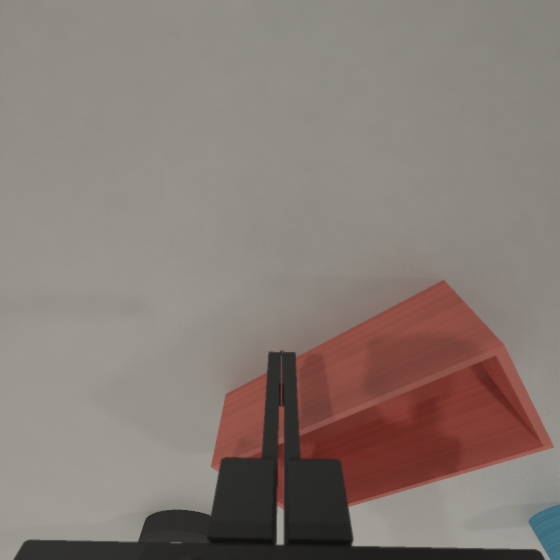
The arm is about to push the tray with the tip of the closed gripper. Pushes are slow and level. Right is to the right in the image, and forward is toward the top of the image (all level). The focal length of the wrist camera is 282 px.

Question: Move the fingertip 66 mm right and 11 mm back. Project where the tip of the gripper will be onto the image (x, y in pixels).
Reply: [431, 380]

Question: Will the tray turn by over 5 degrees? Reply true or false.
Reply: true

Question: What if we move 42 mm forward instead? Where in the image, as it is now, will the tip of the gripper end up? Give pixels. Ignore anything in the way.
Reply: [282, 276]

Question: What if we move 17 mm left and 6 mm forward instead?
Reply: [241, 351]

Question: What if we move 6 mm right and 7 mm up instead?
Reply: [297, 374]
